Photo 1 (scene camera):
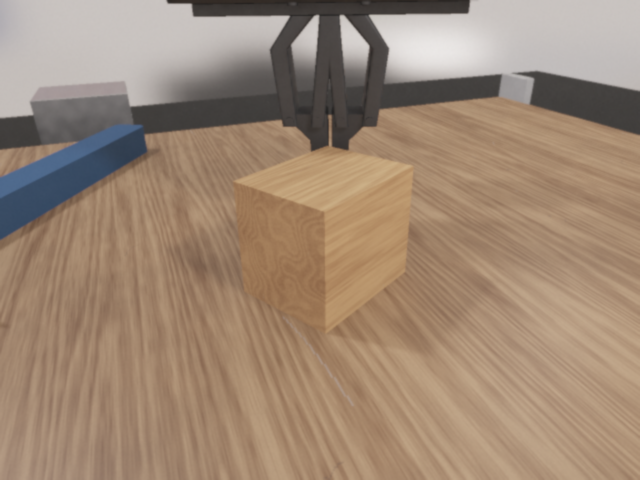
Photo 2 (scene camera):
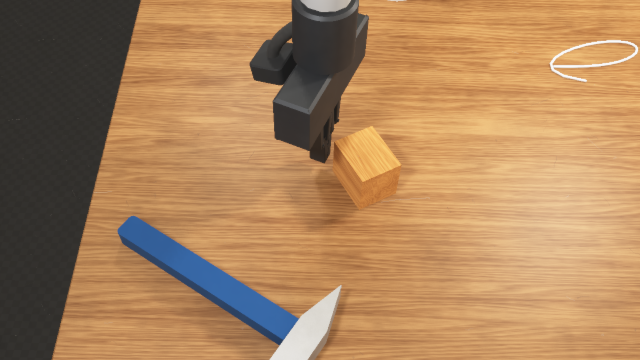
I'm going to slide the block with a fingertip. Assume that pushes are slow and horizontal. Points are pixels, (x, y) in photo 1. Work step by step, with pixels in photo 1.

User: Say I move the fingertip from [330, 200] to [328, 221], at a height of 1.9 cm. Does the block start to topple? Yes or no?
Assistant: Center of mass: [326, 230]
The push is 1.9 cm up, and the edge of the base is 3.9 cm past the center of mass.
Tipping takes table friction over about 2.1, and most tables have less.
Answer: No
